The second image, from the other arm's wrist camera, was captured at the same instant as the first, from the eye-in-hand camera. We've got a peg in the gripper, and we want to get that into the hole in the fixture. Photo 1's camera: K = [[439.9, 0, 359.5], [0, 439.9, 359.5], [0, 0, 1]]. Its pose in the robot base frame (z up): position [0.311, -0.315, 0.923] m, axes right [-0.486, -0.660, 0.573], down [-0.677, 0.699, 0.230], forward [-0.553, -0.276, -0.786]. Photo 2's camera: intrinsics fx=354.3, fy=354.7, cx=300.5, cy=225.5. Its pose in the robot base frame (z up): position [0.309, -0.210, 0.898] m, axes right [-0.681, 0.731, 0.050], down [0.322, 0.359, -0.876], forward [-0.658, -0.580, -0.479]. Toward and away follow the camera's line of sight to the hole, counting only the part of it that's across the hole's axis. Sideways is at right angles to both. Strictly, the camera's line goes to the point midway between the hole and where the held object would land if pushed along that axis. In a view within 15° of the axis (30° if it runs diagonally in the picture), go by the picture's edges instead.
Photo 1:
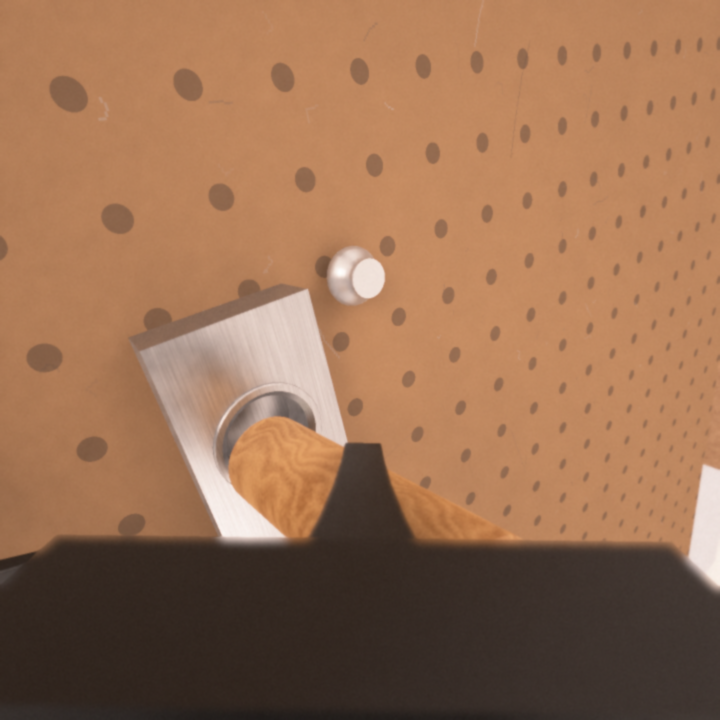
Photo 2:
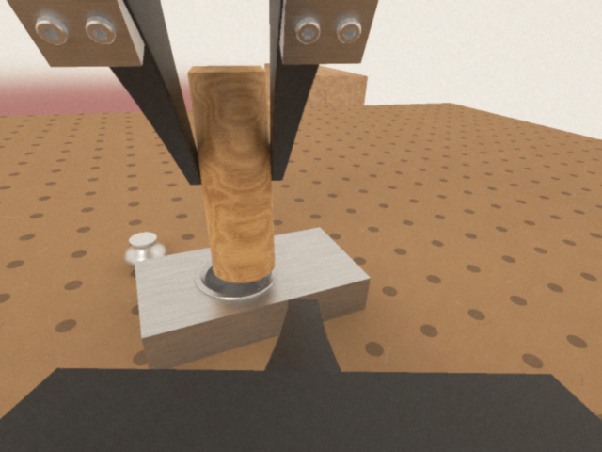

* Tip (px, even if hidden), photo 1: (267, 457)
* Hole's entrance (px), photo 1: (272, 439)
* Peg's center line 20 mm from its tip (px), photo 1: (302, 481)
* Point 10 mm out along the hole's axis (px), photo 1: (285, 451)
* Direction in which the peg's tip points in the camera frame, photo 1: [-0.64, -0.17, 0.75]
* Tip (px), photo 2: (244, 268)
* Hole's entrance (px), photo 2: (236, 271)
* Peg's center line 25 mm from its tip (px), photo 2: (240, 216)
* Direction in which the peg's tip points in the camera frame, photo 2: [0.01, 0.91, 0.41]
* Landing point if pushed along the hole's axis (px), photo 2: (244, 275)
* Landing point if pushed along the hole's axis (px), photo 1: (262, 452)

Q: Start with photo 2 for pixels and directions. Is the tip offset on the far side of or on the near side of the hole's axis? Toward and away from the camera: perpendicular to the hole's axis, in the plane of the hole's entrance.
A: Near side

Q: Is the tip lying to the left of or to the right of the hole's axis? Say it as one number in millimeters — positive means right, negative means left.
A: 4

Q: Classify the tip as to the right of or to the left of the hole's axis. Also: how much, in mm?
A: 4 mm right

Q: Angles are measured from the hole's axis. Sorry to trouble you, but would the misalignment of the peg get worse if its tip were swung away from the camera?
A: No

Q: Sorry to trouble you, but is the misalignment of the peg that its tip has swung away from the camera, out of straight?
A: No

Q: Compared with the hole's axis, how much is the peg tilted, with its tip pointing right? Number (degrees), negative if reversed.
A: 3

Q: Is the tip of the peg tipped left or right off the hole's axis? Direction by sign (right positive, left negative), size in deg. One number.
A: 3

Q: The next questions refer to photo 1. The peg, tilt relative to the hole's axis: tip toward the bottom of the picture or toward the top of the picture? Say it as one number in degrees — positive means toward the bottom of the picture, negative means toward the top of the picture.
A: 6

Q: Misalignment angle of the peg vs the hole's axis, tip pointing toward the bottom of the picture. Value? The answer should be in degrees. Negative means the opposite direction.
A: 6
